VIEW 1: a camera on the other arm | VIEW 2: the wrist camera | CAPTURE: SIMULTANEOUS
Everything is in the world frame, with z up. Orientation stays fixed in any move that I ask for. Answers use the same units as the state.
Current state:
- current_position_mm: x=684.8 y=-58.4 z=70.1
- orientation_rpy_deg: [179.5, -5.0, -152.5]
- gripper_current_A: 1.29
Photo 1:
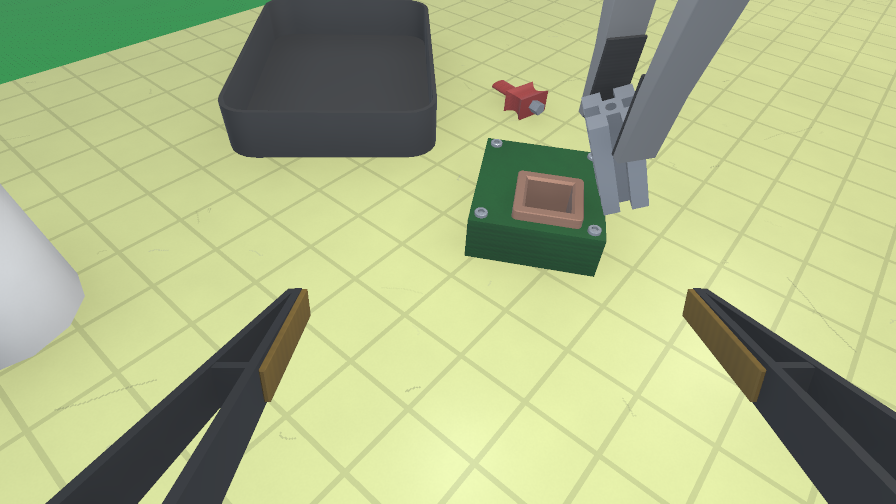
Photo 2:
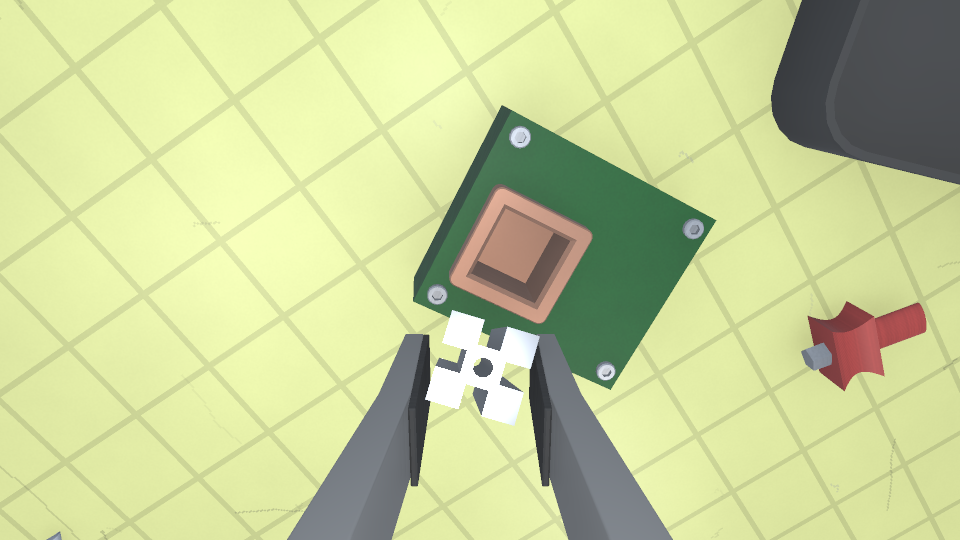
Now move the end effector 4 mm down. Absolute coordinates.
x=684.8 y=-58.4 z=66.1
